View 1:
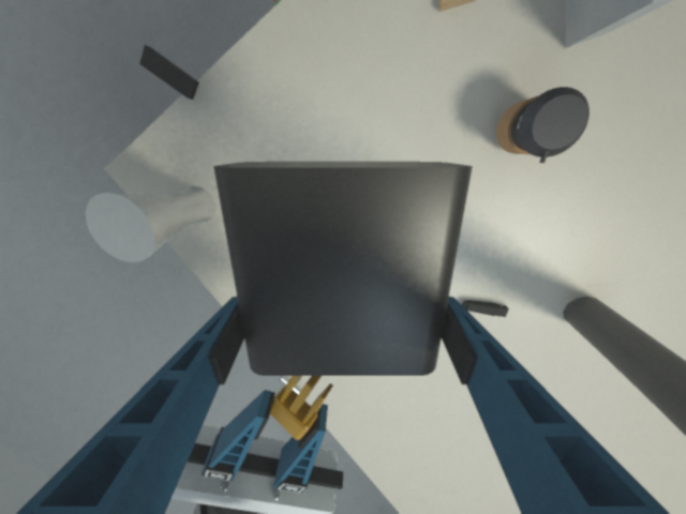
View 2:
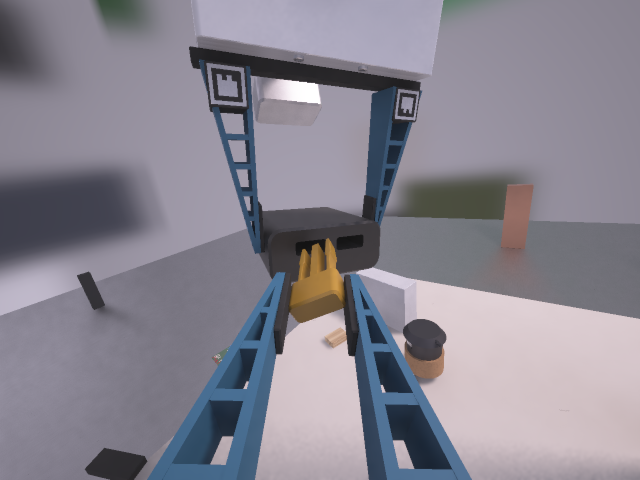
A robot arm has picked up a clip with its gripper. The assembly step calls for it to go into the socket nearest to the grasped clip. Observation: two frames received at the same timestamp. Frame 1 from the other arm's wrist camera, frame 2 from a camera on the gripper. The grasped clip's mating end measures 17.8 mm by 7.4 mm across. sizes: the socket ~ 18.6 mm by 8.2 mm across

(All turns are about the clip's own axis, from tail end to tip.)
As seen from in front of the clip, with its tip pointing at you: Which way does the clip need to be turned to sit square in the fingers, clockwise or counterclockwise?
Counterclockwise

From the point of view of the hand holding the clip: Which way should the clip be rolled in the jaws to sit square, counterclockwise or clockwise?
Clockwise

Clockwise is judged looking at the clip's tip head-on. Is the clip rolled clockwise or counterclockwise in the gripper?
Clockwise

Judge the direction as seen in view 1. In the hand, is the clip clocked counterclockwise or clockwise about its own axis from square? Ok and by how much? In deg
29 deg clockwise
